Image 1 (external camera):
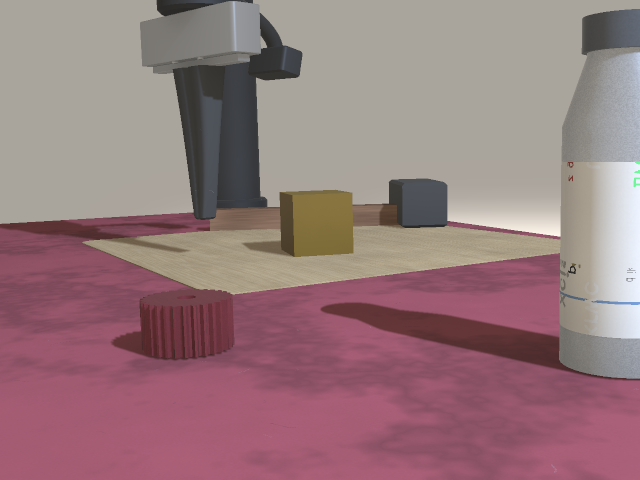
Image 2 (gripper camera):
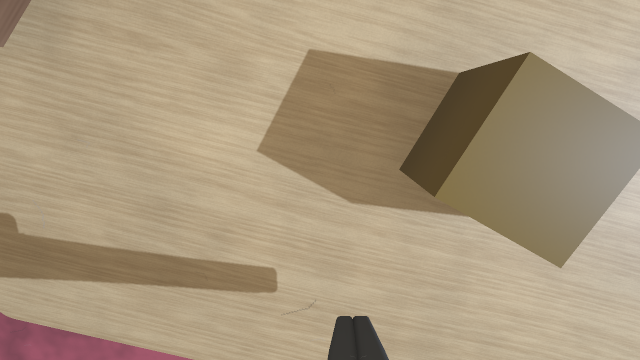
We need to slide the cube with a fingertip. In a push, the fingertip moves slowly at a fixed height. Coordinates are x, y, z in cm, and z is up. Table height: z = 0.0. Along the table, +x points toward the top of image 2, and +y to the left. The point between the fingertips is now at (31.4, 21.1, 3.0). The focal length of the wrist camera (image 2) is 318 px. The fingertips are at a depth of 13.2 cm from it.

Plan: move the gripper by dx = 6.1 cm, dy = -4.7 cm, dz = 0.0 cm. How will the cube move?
It slides along with almost no turn.

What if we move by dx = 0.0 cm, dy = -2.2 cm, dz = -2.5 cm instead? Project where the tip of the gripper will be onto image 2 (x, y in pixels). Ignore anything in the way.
(393, 294)
